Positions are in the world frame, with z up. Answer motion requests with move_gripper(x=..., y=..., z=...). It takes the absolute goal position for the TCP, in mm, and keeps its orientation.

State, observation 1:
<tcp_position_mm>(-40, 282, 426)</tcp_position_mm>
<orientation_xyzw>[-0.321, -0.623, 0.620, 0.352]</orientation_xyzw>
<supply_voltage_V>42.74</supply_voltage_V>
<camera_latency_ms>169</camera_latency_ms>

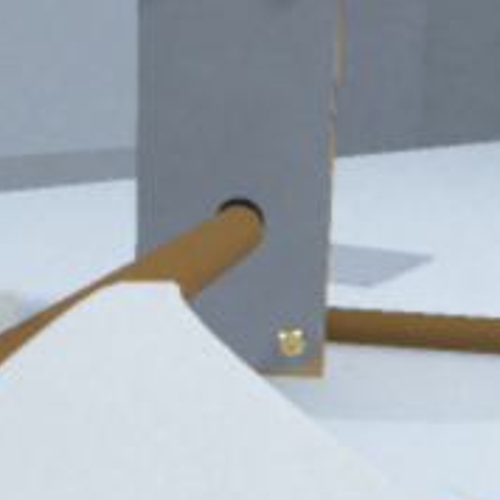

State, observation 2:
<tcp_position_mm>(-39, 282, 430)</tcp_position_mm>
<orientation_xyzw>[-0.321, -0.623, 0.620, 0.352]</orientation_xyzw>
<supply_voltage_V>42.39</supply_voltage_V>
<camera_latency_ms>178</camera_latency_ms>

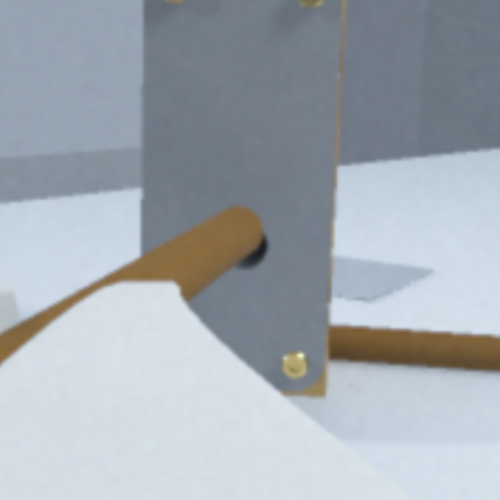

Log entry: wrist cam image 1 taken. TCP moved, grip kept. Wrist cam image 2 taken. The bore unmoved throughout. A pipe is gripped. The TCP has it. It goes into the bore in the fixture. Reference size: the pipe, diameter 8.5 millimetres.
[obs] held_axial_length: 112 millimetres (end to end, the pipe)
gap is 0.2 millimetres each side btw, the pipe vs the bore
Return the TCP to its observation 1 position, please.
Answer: move_gripper(x=-40, y=282, z=426)
